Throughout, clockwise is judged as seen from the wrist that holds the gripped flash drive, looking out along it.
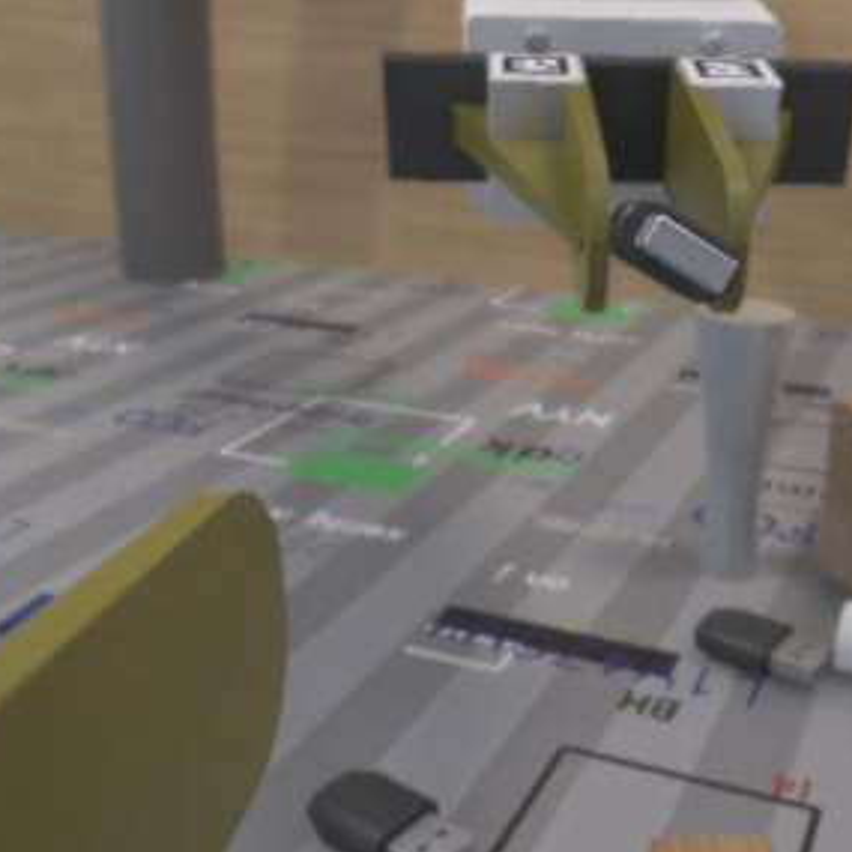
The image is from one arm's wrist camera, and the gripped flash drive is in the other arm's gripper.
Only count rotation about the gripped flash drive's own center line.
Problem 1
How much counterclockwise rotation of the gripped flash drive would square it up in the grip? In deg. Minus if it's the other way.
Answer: -31
